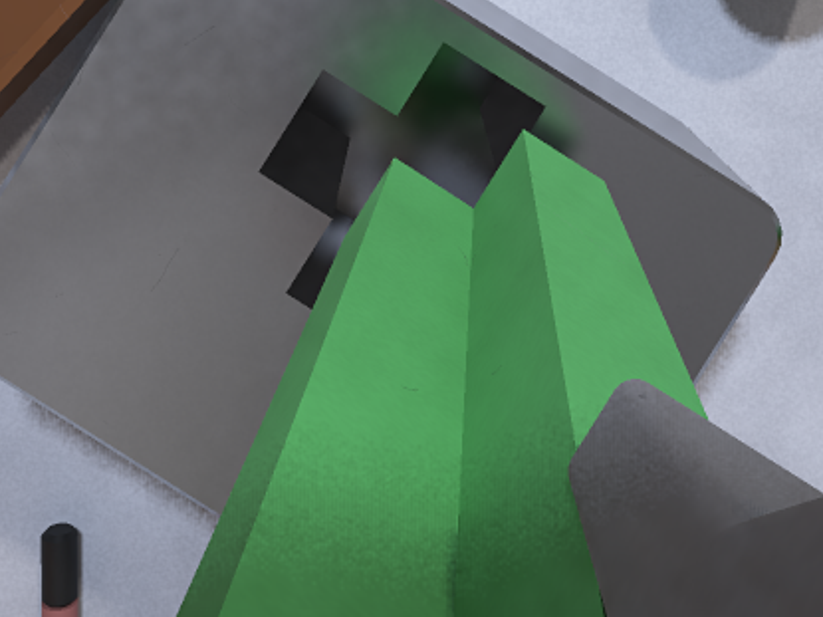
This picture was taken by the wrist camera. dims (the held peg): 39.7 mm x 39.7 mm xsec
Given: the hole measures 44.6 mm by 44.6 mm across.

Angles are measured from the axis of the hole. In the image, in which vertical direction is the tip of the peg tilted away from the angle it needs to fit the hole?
Down

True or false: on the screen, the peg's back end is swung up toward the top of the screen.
True

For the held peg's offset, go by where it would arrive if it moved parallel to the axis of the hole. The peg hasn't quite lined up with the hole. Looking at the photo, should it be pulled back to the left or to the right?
It should be pulled back to the left.

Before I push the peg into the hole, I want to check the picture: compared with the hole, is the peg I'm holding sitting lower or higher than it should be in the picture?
lower

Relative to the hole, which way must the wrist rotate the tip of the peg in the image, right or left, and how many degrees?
Left, 3 degrees
